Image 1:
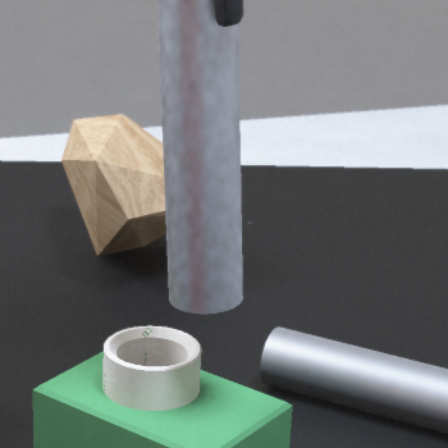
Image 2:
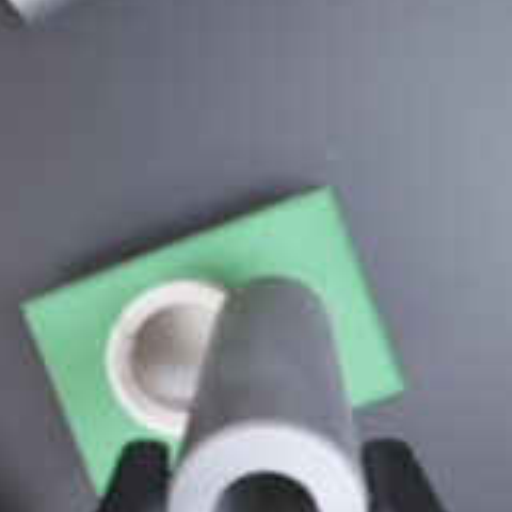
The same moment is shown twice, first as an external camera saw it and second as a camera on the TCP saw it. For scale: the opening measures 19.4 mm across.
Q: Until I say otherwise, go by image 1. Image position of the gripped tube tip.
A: (205, 297)
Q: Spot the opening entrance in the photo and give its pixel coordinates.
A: (152, 346)
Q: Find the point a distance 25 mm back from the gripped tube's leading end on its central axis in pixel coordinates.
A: (203, 207)
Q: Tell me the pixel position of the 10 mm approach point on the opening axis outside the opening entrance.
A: (153, 313)
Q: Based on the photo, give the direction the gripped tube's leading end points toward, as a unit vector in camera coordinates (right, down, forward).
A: [0.06, 0.90, 0.43]
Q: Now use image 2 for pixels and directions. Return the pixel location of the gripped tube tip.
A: (272, 334)
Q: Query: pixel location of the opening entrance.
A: (184, 359)
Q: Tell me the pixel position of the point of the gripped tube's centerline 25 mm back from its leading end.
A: (271, 368)
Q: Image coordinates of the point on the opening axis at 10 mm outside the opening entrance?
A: (181, 368)
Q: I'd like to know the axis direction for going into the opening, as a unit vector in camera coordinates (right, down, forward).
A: [0.01, -0.09, 1.00]
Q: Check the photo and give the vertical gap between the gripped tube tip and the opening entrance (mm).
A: 19
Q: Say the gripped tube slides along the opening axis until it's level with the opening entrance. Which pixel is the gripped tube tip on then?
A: (270, 320)
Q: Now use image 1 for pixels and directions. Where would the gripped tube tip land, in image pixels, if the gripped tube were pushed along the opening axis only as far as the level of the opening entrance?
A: (202, 363)
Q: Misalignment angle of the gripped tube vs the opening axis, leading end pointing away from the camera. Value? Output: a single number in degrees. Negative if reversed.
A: +1
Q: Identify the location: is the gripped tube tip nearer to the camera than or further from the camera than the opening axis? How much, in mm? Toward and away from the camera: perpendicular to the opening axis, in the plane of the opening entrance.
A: 9 mm nearer
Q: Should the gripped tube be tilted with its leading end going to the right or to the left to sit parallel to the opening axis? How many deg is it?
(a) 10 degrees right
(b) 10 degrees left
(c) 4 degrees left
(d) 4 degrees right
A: c
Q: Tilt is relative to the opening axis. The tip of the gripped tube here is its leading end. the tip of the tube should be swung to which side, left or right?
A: left
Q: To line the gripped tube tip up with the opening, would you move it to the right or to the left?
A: left
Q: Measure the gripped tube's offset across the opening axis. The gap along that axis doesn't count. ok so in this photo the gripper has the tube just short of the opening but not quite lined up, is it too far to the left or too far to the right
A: too far to the right
